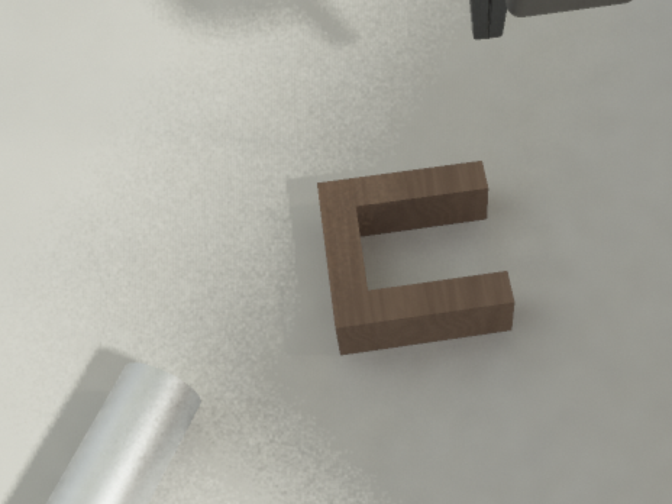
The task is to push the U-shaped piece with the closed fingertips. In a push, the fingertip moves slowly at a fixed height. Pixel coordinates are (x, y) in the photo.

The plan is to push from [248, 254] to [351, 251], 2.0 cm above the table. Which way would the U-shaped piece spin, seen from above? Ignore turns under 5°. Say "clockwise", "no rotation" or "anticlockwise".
no rotation
